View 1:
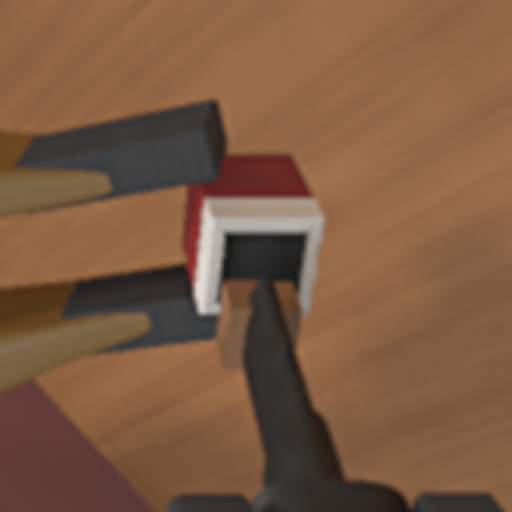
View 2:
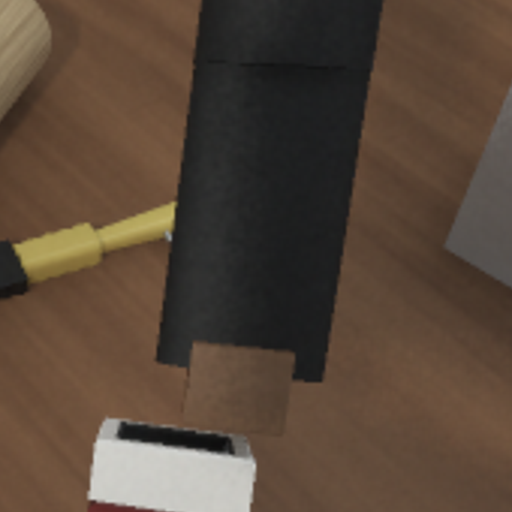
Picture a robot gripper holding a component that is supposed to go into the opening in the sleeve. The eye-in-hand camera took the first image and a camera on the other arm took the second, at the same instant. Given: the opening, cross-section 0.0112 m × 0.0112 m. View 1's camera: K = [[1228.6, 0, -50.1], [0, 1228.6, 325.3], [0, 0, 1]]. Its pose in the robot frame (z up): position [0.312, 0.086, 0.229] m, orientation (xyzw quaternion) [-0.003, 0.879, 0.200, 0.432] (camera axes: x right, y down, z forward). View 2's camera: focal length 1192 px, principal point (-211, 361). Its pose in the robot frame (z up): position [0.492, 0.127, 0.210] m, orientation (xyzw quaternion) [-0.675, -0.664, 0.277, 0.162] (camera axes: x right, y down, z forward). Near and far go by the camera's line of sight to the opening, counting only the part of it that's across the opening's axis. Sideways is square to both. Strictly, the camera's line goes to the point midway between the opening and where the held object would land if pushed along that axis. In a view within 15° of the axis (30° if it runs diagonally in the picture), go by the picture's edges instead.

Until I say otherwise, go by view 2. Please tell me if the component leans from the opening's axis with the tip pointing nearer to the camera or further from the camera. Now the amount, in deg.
2.0° further

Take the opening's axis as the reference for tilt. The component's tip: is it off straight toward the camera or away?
Away, by 2.0°.
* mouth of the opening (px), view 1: (261, 268)
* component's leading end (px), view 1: (253, 309)
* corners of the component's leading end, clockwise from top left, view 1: (224, 280), (290, 281), (281, 337), (217, 335)
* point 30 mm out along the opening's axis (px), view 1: (306, 384)
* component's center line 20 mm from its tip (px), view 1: (275, 386)
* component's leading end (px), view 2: (230, 422)
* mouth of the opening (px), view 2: (174, 437)
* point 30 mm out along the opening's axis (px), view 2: (211, 160)
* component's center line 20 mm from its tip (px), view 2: (256, 235)
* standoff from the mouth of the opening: 2.6 mm
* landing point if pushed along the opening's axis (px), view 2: (227, 445)
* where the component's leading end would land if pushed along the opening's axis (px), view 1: (250, 300)

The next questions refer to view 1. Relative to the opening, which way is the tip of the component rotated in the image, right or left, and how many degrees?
Right, 1.9 degrees
